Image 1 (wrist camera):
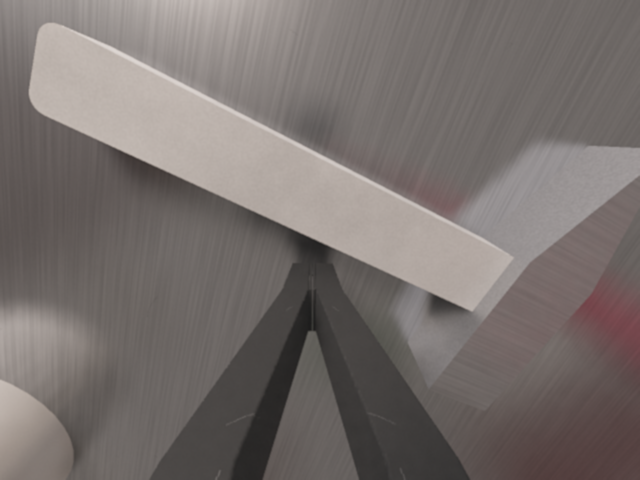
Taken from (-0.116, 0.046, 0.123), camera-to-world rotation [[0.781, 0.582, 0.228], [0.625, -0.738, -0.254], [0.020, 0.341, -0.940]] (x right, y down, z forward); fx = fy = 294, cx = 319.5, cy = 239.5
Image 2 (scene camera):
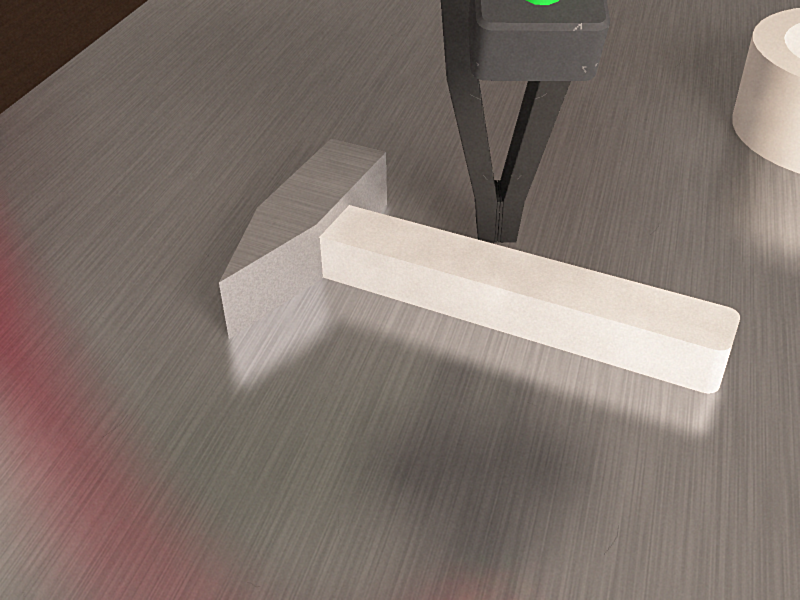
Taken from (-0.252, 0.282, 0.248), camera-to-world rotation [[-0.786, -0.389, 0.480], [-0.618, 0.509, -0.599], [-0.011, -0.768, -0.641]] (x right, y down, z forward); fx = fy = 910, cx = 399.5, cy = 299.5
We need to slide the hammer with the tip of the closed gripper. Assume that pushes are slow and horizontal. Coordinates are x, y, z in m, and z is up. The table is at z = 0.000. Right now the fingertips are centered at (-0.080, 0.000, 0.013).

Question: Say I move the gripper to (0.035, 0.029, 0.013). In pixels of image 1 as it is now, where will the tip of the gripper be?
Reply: (539, 370)

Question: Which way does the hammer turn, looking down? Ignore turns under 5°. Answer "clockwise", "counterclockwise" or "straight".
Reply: counterclockwise
